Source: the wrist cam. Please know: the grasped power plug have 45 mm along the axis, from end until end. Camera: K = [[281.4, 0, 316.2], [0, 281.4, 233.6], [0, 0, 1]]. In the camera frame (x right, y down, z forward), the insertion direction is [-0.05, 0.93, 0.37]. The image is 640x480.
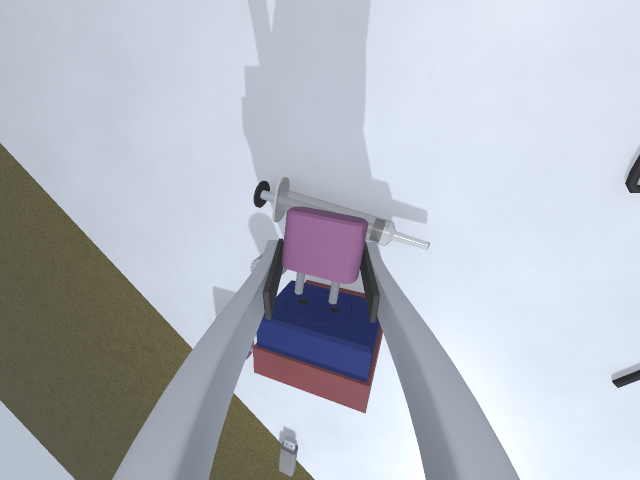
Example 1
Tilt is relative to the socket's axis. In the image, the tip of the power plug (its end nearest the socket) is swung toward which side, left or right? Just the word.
left
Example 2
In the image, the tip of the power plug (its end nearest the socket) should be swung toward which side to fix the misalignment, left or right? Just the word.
right
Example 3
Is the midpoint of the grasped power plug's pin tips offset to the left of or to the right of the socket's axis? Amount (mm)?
left, 2.1 mm
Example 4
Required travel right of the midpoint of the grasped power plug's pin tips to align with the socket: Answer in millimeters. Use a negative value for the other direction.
2.1
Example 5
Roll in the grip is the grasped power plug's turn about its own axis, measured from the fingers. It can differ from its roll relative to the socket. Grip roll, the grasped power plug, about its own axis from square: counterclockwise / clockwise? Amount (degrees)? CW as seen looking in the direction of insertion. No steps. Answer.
clockwise, 16.3°
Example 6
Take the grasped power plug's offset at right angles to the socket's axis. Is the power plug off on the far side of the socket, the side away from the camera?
No
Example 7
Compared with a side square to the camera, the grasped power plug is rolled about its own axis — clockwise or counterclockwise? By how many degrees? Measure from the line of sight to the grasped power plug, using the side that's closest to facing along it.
clockwise, 13.9°
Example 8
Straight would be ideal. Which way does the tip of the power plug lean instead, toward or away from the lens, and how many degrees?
Toward the lens, 6.8°
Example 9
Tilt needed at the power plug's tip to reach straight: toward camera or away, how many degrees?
Away, 6.8°
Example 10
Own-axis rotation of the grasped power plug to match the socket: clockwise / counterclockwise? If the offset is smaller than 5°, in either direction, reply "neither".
neither
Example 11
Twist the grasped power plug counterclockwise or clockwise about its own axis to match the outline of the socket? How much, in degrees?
clockwise, 2.0°
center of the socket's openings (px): (318, 305)
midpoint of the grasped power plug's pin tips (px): (315, 297)
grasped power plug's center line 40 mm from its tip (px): (326, 224)
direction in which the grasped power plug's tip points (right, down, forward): [-0.14, 0.96, 0.26]
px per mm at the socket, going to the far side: 1.1
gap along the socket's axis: 8.5 mm
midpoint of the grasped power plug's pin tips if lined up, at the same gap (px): (319, 292)
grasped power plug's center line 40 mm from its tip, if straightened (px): (318, 226)
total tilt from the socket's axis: 8.4°
